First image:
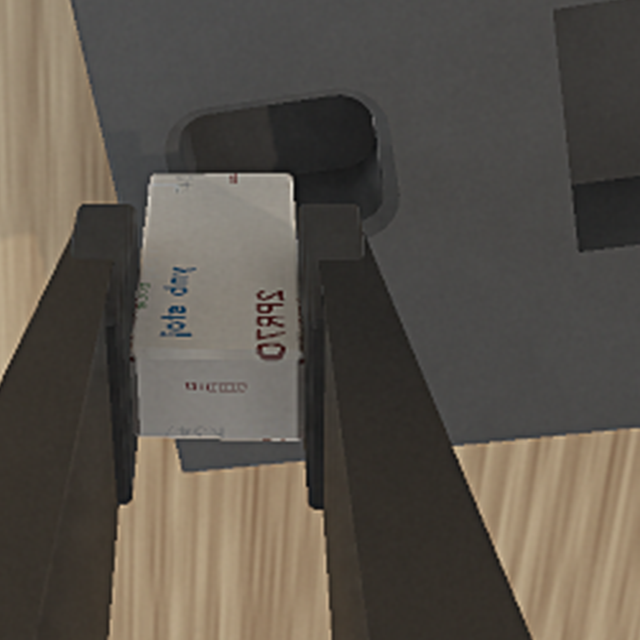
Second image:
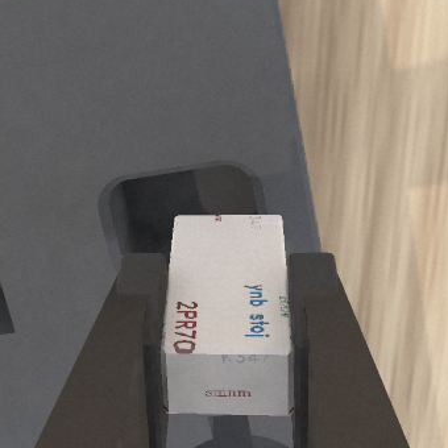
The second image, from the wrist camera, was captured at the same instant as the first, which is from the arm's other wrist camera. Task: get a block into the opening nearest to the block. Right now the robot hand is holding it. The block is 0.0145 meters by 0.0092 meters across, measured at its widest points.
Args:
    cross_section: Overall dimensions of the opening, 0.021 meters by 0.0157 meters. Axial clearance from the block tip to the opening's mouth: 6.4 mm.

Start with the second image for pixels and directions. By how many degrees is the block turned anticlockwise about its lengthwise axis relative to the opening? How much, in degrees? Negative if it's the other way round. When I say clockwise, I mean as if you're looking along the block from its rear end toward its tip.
-9
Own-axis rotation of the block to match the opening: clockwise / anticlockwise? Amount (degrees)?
anticlockwise, 9°
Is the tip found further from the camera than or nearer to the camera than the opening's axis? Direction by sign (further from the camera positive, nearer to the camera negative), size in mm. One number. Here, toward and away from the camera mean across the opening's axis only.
-1.2
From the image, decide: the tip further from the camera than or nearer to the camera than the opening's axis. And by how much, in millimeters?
nearer, 1.2 mm
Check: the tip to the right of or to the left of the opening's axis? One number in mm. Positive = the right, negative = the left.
6.3
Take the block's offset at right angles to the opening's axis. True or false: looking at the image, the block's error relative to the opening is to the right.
True
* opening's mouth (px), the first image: (281, 175)
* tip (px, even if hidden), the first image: (221, 210)
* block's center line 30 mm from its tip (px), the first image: (217, 384)
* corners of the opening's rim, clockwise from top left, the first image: (171, 125), (370, 95), (390, 224), (198, 250)
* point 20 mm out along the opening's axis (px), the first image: (287, 275)
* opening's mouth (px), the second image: (184, 225)
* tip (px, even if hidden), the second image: (228, 242)
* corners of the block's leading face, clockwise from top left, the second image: (179, 217), (277, 216), (277, 267), (181, 267)
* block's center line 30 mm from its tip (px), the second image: (227, 373)
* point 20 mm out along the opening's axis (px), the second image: (177, 299)
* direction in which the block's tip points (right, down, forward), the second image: [0.13, -0.40, 0.91]
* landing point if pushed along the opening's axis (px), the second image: (229, 220)
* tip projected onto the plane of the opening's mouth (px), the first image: (222, 180)
